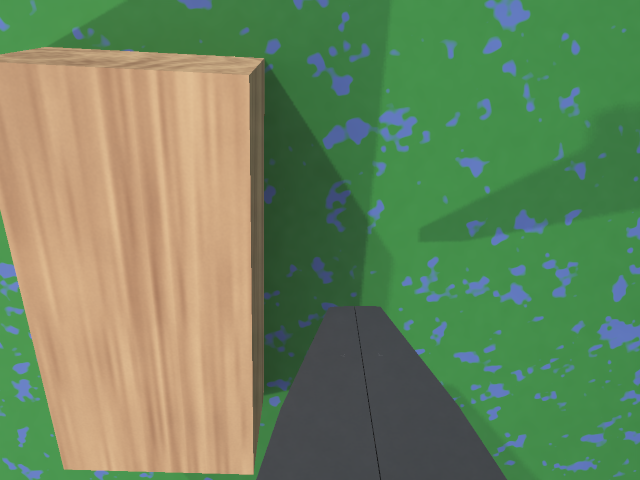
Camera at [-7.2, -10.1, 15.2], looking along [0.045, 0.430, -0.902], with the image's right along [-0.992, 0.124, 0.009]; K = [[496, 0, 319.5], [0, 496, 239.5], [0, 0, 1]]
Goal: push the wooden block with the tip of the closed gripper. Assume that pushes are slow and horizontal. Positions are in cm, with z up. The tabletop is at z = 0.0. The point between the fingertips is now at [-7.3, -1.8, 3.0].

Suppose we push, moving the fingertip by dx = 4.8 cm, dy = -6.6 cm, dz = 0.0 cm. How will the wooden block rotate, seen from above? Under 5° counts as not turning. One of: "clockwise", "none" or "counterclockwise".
counterclockwise

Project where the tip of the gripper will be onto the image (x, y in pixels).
[129, 103]

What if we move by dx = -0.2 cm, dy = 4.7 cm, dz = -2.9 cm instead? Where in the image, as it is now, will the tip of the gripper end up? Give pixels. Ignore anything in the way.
[365, 369]

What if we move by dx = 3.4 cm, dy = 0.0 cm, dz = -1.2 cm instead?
[245, 301]

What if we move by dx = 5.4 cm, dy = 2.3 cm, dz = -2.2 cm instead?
[204, 348]

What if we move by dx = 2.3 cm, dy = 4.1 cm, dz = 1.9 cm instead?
[295, 473]

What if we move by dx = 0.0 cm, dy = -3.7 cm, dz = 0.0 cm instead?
[340, 194]
